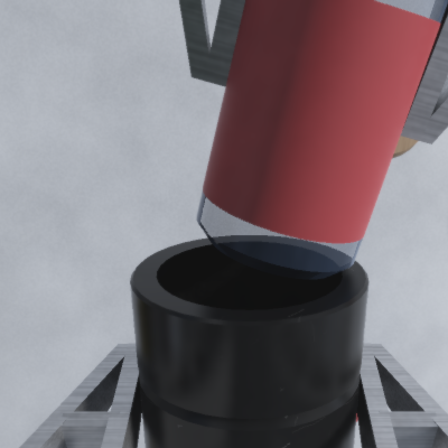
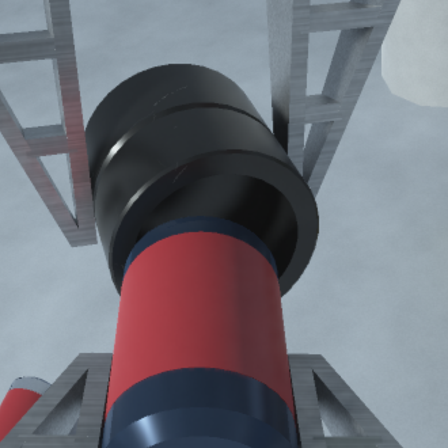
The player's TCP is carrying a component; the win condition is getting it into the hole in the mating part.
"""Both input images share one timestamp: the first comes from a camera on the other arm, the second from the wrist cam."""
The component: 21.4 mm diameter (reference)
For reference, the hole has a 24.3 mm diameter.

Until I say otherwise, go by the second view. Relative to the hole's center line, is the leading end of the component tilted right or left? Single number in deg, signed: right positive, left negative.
14

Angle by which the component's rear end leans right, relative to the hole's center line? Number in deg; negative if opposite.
-14

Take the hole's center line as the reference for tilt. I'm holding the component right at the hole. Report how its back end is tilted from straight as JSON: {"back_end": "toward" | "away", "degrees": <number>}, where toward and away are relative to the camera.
{"back_end": "toward", "degrees": 6}

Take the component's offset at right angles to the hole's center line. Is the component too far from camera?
Yes

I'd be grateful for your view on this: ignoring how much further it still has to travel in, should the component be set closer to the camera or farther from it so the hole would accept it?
closer
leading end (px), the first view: (272, 249)
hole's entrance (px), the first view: (249, 271)
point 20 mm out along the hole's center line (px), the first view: (249, 111)
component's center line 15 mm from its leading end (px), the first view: (305, 136)
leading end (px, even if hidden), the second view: (200, 272)
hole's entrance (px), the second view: (217, 250)
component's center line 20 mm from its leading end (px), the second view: (200, 371)
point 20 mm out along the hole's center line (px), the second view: (259, 341)
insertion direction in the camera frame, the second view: [-0.24, -0.66, 0.71]
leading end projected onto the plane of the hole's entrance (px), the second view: (196, 263)
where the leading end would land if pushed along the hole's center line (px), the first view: (272, 266)

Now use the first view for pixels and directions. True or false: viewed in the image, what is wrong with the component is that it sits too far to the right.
True
